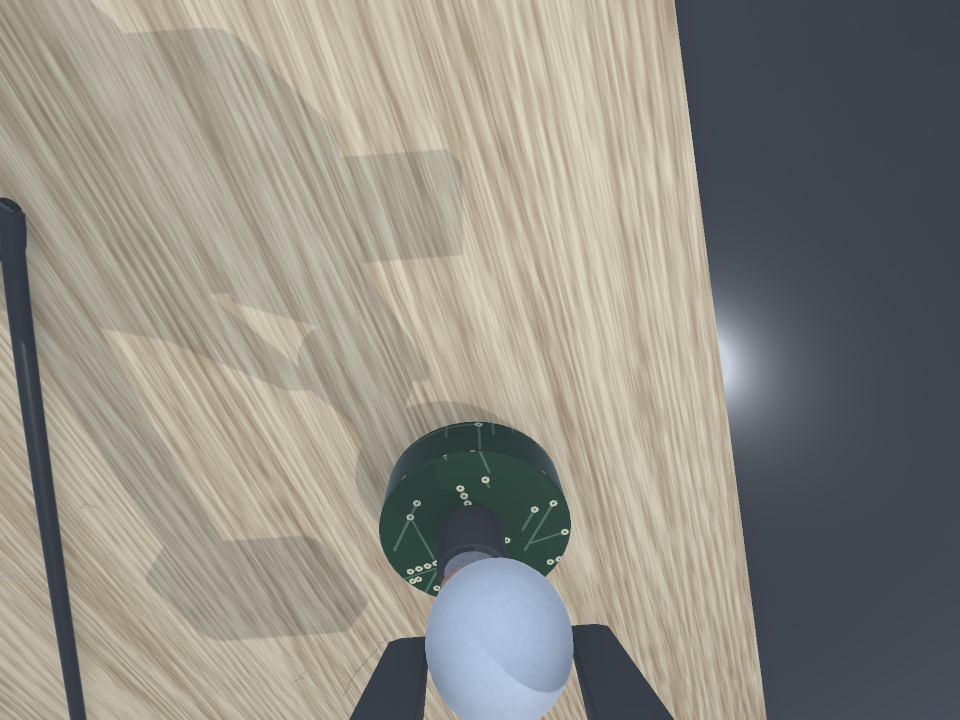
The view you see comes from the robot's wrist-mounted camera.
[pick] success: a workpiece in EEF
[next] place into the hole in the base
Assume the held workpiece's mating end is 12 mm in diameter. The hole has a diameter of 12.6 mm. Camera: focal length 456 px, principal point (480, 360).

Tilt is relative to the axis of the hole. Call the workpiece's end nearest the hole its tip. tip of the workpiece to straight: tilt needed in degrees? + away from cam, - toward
-35.4°
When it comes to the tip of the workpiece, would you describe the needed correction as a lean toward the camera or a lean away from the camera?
Toward
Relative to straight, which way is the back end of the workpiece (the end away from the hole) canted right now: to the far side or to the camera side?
Camera side
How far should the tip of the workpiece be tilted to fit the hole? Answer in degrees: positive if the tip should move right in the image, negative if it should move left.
+11.9°
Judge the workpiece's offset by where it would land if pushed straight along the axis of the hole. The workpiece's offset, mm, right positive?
-1.6 mm
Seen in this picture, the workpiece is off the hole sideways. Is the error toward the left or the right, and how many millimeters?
Toward the left, 1.6 mm
